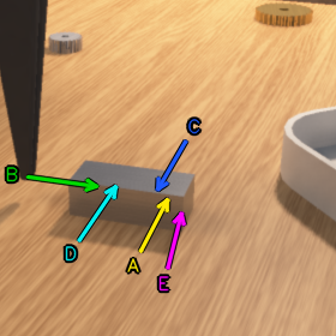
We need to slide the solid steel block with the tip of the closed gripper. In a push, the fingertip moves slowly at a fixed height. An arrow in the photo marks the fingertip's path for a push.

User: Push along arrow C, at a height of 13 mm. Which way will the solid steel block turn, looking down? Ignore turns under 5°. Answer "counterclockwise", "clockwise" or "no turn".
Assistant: clockwise
